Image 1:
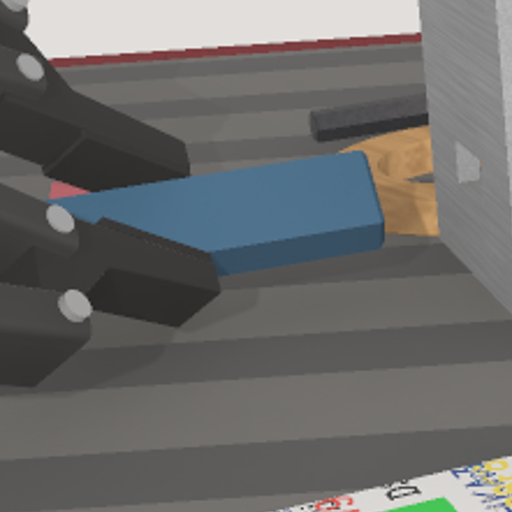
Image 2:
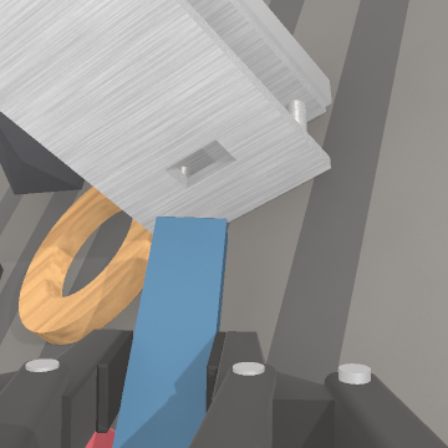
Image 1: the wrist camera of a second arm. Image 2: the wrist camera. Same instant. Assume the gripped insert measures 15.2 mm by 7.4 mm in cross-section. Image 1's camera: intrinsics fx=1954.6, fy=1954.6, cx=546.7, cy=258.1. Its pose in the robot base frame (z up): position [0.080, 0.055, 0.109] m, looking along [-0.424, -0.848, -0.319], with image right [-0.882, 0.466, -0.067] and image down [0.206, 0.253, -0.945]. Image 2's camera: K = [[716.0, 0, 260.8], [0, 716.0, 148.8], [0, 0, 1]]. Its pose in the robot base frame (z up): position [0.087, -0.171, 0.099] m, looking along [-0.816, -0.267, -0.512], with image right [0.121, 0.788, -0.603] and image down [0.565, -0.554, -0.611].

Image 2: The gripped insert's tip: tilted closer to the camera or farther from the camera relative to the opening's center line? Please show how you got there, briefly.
If it were straight, the gripped insert would be seen about 47° from end-on
It's seen about 50° from end-on
Its back end leans 50 - 47 = 3° farther from the camera, so its tip points closer to the camera
Answer: closer
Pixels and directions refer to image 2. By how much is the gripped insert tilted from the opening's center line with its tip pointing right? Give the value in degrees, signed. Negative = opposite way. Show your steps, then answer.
Tip at (192, 226)
30 mm back along its center line: (176, 346)
If it were straight, that would be at (179, 342)
The difference has a component of 2.6 px left
At about 5.32 px/mm, that's 2.6 / 5.32 = 0.5 mm
Its back end leans asin(0.5 / 30) = 1° that way, so its tip points right
Answer: 1
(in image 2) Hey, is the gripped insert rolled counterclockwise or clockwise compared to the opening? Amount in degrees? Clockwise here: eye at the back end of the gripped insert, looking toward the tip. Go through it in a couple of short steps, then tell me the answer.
Across its tip, its midline runs from (162, 225) to (224, 227)
Matched to the opening, that would run from (169, 237) to (216, 214)
So it's rolled about 37° clockwise
Answer: clockwise, 37°
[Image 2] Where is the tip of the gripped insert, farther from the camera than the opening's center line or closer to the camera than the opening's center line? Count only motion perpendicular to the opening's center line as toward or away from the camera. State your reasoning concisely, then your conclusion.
Image 2: tip at (192, 226), opening at (200, 165)
Image 1: tip at (375, 198), opening at (469, 172)
Let g be the gap along the axis, d the offset away from image 2's camera, and s the offset to the right in image 2
s ≈ -0.1 mm
In image 2 it looks 13.5 mm out along the axis: 0.67 g + 0.74 d = 13.5
In image 1 it looks 16.0 mm out along the axis: 0.97 g + 0.21 d - 0.12 s = 16.0
Solving: g = 15.6 mm, d = 4.1 mm
Answer: farther
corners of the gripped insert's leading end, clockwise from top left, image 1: (366, 155), (385, 221), (384, 241), (366, 176)
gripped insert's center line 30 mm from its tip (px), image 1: (194, 228)
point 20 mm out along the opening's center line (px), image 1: (351, 190)
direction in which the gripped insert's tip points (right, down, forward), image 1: [0.96, -0.17, 0.22]
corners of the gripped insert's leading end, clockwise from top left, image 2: (160, 216), (223, 218), (224, 235), (163, 233)
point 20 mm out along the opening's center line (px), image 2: (193, 228)
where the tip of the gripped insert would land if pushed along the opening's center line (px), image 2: (198, 178)
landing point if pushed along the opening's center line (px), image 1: (465, 184)
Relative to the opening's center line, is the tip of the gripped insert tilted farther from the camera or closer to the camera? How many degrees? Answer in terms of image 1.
closer, 3°
